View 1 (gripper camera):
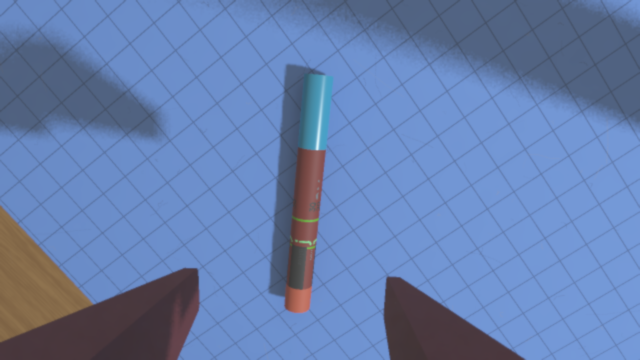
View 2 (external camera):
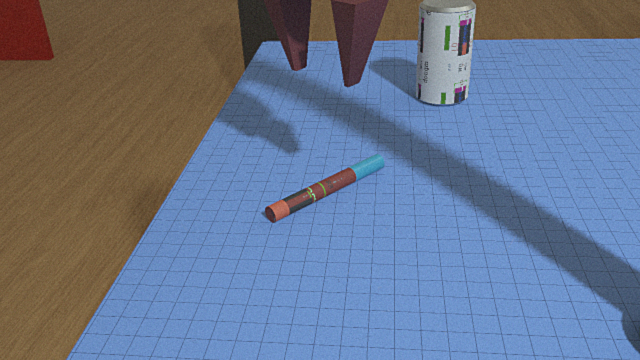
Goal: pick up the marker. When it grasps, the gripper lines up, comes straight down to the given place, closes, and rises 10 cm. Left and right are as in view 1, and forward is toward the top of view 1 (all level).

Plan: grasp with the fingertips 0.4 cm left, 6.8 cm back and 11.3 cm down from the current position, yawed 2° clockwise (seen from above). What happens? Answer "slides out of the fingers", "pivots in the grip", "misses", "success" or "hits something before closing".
success
